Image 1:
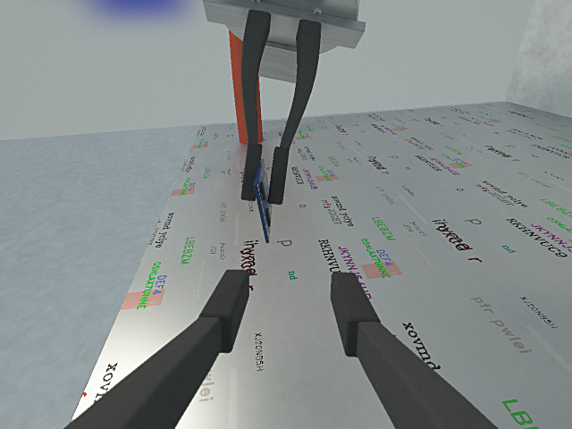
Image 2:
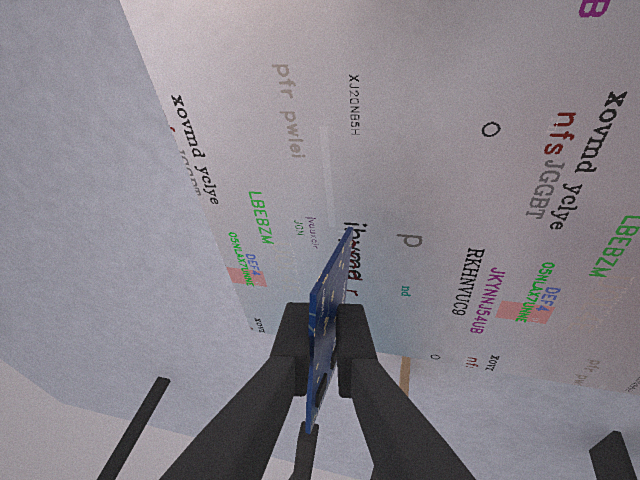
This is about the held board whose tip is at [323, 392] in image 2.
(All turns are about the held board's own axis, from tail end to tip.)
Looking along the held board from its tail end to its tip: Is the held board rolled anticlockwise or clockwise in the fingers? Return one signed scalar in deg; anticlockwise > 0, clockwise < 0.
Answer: -19

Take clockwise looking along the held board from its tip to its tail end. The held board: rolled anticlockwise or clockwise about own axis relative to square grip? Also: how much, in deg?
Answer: anticlockwise, 19 degrees

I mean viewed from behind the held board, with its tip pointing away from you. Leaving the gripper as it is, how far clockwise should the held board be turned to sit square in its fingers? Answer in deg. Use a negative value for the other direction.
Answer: -19

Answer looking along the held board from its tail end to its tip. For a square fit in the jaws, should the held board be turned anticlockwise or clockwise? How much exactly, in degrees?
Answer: anticlockwise, 19 degrees
